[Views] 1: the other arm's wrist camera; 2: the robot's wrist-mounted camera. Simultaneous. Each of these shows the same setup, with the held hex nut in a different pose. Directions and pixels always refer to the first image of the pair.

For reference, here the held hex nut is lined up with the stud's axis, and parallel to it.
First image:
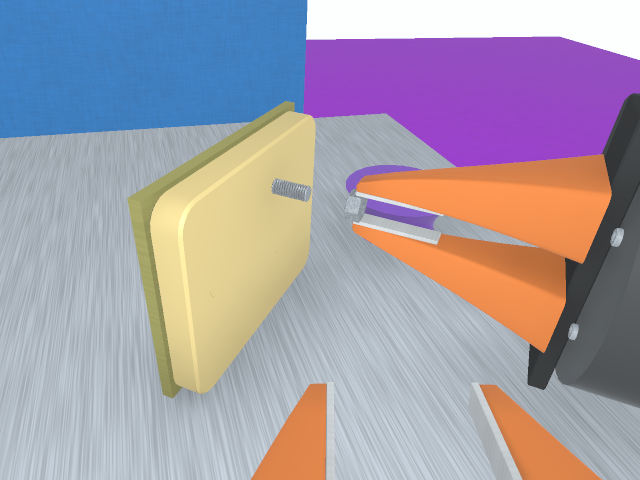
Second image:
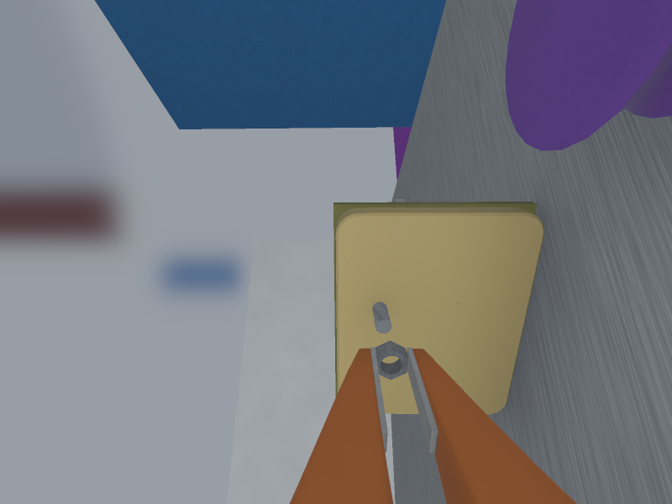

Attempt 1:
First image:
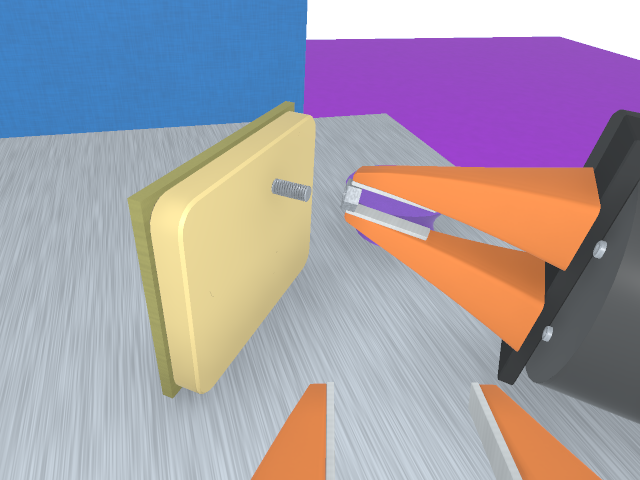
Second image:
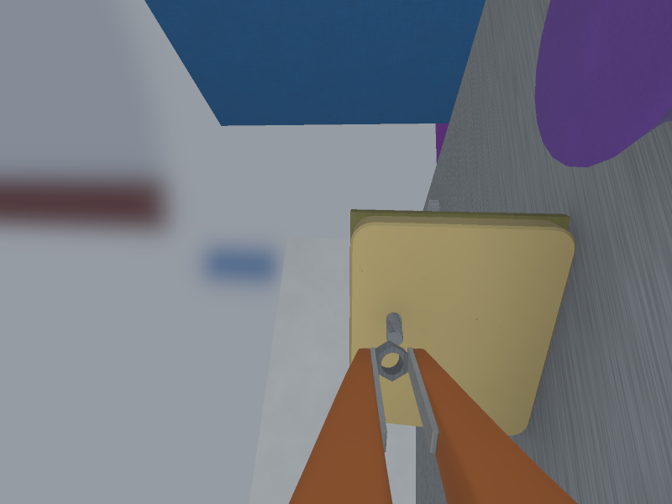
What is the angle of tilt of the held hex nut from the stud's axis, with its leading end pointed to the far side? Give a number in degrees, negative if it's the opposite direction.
-20
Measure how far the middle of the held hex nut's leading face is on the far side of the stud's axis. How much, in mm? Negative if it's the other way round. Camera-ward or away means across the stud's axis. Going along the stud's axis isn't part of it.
0.8
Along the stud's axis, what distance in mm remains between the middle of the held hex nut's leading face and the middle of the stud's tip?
12.8 mm
